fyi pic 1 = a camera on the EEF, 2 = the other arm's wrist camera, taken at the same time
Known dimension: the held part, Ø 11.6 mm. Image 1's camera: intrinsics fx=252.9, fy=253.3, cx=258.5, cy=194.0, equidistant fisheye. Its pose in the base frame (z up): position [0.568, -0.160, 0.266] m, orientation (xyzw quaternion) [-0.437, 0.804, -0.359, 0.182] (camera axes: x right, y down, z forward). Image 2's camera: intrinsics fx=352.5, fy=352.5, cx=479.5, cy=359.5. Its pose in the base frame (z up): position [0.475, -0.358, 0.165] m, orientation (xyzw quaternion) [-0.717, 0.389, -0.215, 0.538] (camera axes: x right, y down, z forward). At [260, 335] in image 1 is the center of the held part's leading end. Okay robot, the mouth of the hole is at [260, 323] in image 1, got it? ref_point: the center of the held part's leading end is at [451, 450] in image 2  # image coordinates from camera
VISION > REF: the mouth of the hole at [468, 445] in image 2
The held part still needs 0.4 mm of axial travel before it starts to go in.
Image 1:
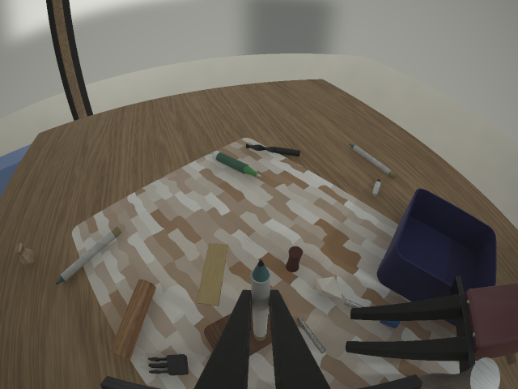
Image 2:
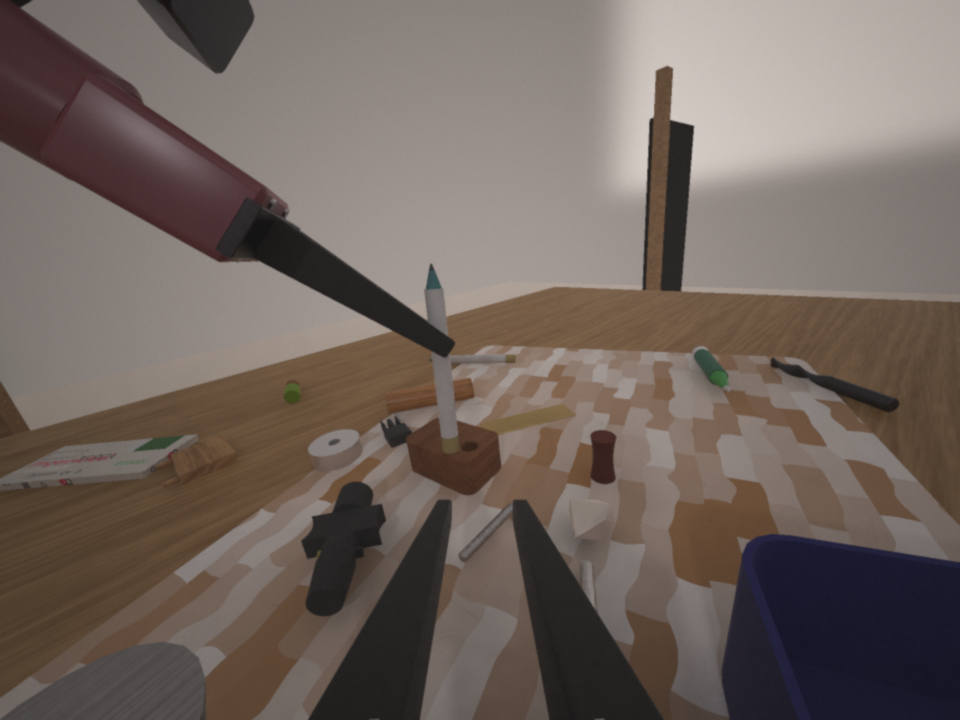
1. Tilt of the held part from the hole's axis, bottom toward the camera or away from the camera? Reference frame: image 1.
toward
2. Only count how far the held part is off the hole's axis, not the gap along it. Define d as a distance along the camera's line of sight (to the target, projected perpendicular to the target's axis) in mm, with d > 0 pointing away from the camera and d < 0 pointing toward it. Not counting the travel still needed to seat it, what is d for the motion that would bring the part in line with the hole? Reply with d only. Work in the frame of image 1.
12.8
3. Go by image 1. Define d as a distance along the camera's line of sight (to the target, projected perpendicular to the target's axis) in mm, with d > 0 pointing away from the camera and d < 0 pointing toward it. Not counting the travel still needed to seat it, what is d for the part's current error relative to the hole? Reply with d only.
-12.8
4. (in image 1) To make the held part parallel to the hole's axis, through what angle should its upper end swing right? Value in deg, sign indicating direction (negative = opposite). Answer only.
1
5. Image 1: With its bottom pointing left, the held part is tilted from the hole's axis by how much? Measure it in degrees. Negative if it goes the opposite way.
-1
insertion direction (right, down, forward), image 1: [-0.02, 0.74, 0.68]
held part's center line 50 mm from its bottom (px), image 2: [444, 383]
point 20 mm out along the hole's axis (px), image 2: [465, 420]
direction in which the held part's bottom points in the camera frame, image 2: [0.07, 0.95, 0.30]
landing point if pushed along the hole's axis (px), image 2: [451, 450]
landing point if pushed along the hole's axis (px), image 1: [260, 335]
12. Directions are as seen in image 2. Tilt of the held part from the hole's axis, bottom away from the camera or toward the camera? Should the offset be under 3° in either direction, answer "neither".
neither
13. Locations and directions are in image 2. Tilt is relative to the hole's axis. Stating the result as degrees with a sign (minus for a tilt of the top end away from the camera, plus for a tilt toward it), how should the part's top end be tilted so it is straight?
+2°
